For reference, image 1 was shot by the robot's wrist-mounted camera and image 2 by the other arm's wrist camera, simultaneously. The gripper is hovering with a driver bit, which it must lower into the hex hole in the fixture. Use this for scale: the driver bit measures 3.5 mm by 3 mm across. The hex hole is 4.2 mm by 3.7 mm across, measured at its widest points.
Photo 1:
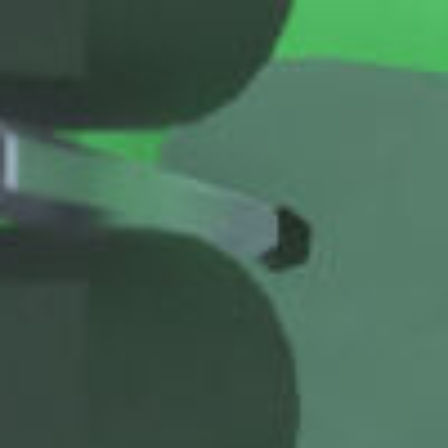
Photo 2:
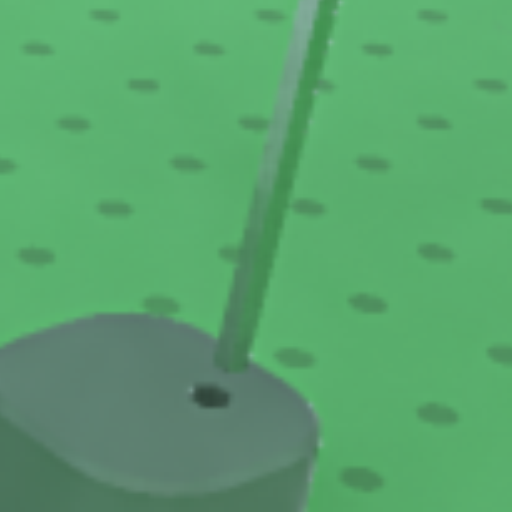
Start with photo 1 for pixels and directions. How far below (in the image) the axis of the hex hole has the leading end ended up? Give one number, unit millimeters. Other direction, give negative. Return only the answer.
-1
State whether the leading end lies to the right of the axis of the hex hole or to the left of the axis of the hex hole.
left
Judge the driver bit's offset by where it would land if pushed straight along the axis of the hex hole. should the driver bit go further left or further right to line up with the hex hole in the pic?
further right
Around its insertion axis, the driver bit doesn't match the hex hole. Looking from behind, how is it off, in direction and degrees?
Counter-clockwise by 9°
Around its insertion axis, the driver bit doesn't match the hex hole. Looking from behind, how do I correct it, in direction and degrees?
Clockwise by 9°
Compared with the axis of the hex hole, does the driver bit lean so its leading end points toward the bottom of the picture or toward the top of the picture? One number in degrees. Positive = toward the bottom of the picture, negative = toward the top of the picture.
5
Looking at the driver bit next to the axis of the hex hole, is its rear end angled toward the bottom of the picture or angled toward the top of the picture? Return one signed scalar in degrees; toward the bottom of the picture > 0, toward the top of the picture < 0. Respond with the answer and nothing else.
-5
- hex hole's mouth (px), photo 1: (280, 239)
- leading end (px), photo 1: (252, 228)
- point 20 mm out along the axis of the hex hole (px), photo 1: (207, 262)
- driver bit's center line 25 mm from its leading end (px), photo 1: (173, 210)
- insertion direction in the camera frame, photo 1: [0.27, -0.03, 0.96]
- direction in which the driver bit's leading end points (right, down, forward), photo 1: [0.22, 0.06, 0.97]
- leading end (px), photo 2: (230, 364)
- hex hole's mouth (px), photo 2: (209, 396)
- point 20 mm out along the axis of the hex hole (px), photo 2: (246, 193)
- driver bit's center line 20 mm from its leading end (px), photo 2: (278, 169)
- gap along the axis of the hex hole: 3 mm
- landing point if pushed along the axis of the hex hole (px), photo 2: (224, 396)
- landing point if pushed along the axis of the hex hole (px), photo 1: (263, 225)
